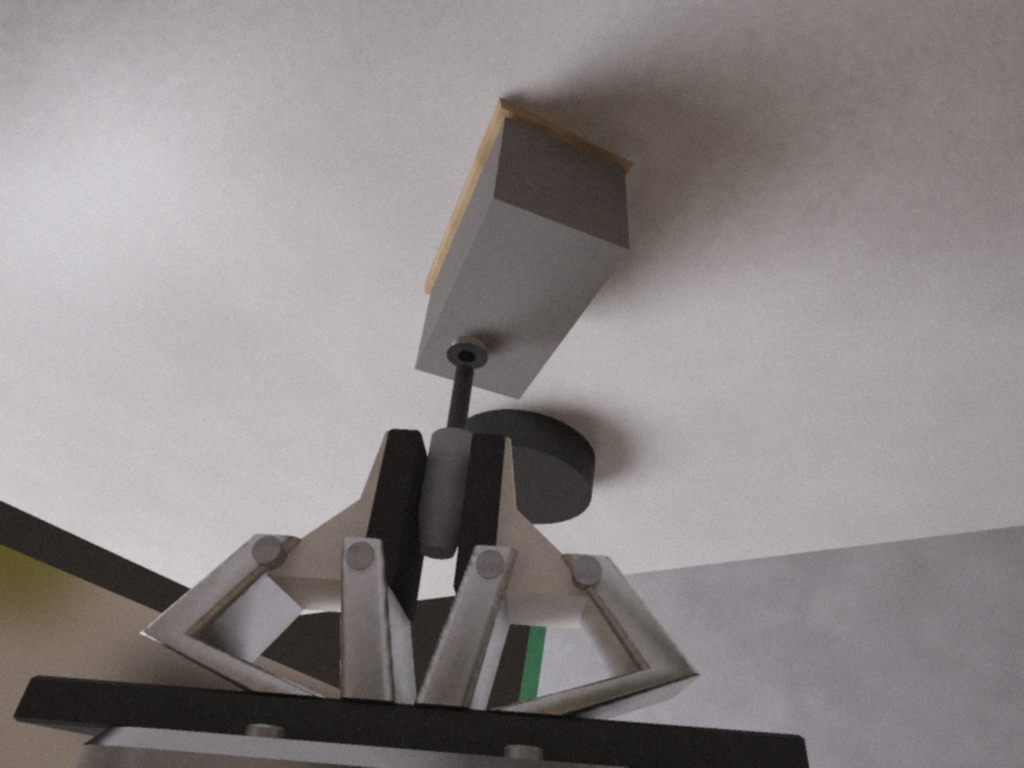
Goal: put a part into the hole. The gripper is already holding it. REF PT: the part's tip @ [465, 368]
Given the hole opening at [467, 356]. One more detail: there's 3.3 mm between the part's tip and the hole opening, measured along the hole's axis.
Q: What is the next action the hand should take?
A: It's lined up and straight, so slide it straight in.
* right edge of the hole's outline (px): [476, 357]
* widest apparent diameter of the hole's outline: 19 px
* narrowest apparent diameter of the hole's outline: 12 px
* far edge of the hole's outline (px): [466, 362]
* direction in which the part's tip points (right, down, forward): [0.07, -0.80, 0.60]
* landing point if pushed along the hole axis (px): [467, 356]
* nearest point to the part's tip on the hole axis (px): [465, 368]
